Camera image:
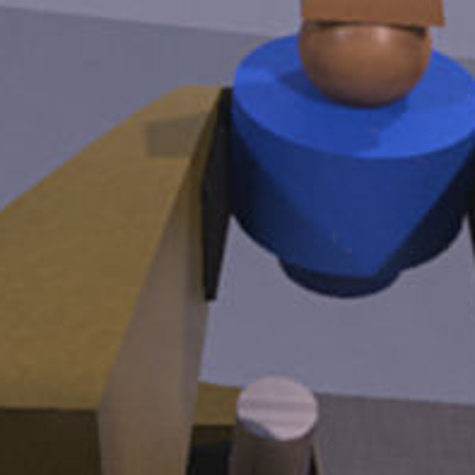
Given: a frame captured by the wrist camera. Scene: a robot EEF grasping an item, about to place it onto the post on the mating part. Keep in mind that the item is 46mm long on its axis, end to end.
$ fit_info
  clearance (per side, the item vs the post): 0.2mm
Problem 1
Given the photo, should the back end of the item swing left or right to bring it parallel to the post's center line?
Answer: Right
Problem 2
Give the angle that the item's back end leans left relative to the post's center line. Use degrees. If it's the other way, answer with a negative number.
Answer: 2
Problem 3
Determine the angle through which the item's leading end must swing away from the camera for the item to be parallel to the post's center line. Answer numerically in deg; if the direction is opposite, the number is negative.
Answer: 0
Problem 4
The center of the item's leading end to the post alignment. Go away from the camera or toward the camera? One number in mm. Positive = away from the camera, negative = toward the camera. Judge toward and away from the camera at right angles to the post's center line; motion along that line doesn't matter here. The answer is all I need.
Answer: -3.4
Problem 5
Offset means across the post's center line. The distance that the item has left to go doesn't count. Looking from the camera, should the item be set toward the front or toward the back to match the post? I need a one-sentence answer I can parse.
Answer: It should be set toward the front.
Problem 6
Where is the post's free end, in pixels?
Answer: [277, 407]
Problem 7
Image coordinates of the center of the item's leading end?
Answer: [340, 256]
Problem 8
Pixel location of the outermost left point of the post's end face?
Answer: [237, 401]
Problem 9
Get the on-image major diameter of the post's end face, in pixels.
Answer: 81 px
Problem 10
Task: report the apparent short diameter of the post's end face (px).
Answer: 62 px
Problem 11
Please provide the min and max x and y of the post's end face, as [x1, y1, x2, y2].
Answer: [237, 377, 317, 440]
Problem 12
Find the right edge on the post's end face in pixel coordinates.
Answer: [317, 413]
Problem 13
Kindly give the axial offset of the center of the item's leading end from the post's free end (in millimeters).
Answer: 21.1 mm
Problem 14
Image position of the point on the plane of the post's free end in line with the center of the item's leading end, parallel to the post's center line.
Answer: [317, 392]
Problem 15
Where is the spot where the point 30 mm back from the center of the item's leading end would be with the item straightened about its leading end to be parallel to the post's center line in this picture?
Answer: [379, 21]
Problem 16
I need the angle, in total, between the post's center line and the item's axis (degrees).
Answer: 2°
